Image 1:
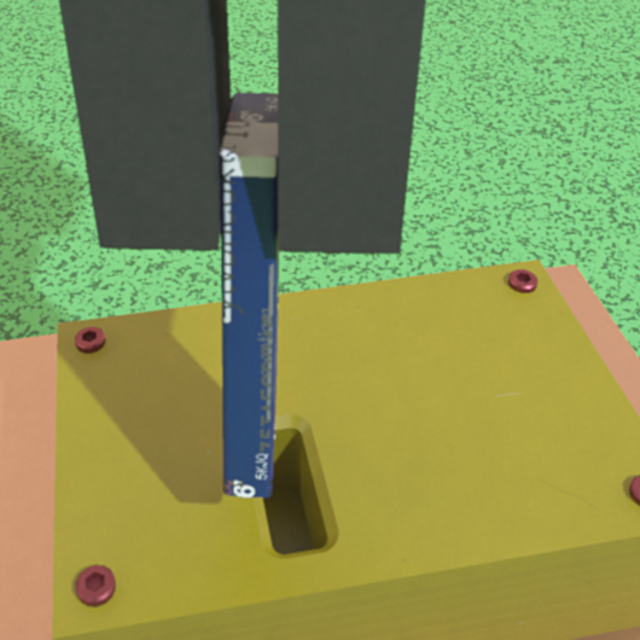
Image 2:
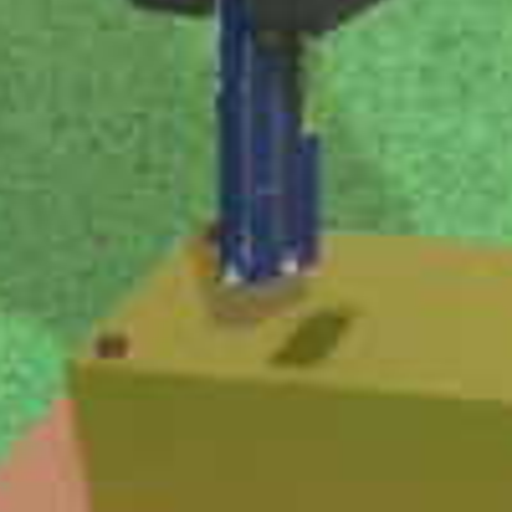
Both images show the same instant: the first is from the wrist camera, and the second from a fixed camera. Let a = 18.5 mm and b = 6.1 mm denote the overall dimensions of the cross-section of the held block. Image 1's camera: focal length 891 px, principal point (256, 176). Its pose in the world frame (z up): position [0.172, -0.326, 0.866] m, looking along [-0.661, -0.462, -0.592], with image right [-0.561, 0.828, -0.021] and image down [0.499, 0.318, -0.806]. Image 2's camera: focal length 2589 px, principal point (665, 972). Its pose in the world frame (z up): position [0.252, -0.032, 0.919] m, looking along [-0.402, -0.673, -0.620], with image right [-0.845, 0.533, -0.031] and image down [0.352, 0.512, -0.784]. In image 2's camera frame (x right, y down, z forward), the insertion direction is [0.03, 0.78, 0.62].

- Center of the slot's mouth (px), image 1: (287, 481)
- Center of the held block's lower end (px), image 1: (251, 445)
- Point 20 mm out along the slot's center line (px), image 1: (287, 386)
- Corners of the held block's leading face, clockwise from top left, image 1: (233, 399), (276, 401), (271, 499), (222, 497)
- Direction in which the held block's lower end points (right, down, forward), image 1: [-0.01, 0.90, 0.43]
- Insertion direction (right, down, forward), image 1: [0.02, 0.81, 0.59]
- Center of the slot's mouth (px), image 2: (310, 332)
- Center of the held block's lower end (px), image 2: (270, 270)
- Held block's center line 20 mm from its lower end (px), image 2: (269, 129)
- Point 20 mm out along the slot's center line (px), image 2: (293, 201)
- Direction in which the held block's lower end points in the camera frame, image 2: [-0.07, 0.87, 0.49]
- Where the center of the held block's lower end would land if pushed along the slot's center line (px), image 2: (278, 330)
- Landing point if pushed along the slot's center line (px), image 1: (252, 487)
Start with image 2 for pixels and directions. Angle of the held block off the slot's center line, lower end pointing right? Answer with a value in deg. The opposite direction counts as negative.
-7.2
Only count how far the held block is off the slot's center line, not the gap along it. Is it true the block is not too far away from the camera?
No
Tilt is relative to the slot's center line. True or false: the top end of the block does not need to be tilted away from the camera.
True
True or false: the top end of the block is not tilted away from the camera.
False
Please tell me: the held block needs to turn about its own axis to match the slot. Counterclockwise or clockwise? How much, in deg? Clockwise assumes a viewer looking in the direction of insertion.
Counterclockwise, 12.4 degrees
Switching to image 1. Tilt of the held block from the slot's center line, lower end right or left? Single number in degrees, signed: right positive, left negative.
-1.8
